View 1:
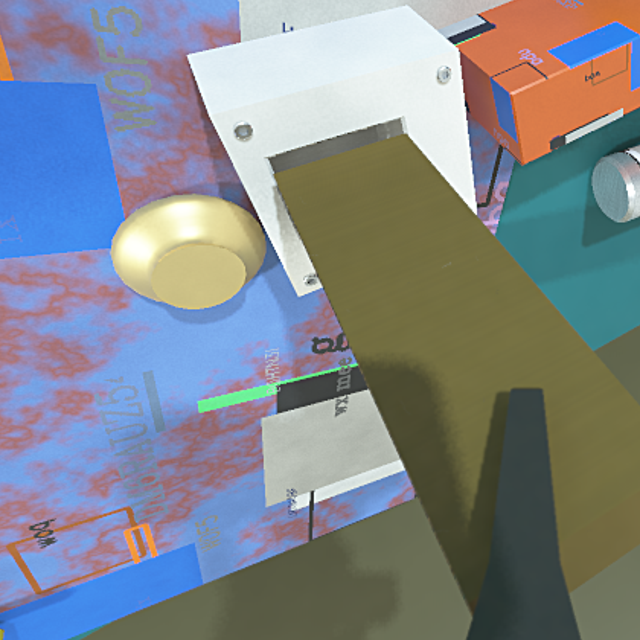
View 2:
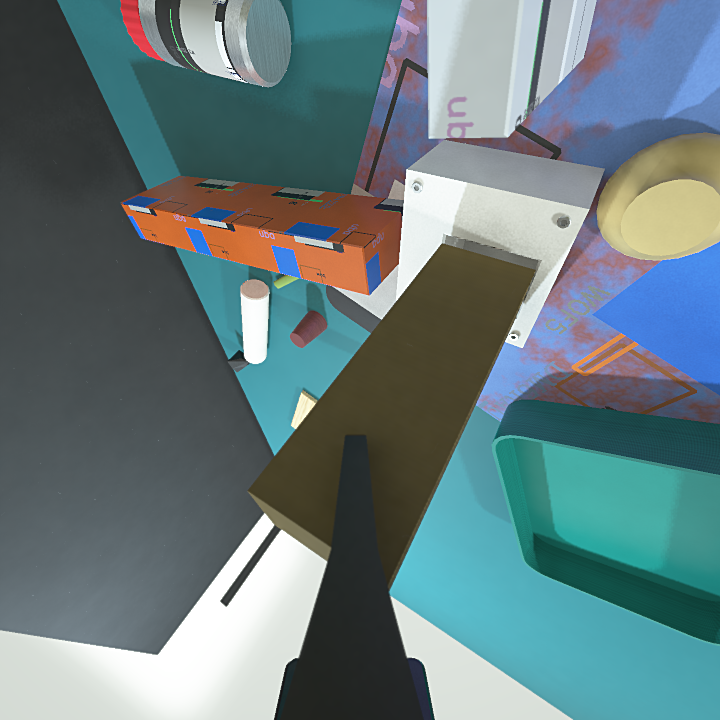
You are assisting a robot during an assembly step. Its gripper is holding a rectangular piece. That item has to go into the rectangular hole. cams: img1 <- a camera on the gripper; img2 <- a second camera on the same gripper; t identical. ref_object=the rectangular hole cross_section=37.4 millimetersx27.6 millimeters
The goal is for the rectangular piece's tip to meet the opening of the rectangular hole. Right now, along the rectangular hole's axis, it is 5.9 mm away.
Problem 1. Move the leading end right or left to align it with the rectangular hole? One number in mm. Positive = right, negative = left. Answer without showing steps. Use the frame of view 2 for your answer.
-0.7
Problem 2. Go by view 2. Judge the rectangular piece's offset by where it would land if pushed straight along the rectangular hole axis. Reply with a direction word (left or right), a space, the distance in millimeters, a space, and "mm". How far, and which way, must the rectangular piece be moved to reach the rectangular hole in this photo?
left 0.7 mm
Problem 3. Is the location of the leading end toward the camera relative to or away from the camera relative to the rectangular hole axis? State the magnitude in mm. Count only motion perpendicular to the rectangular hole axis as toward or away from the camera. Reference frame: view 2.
Toward, 0.9 mm
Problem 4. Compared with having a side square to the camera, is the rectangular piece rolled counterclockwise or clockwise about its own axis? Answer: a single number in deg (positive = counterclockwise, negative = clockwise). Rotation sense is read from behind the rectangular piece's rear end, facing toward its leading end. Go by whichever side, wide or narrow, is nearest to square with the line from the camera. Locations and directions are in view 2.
12.5
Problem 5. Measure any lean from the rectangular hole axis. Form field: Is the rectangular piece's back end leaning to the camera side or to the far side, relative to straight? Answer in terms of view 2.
The back end leans 2.1° to the far side.
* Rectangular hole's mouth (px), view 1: [350, 179]
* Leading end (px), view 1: [355, 193]
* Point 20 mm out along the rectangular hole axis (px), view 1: [374, 217]
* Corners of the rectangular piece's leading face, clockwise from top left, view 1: [272, 174], [406, 132], [422, 209], [306, 251]
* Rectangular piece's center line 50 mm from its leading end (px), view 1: [422, 301]
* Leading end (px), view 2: [478, 283]
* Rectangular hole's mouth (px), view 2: [481, 277]
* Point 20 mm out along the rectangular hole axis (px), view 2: [464, 303]
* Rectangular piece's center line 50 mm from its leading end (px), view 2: [429, 366]
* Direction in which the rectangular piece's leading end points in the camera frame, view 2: [0.51, -0.67, 0.53]
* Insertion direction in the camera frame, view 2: [0.52, -0.65, 0.56]
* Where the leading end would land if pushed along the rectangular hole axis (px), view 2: [483, 276]
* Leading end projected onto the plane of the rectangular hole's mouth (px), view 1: [348, 182]
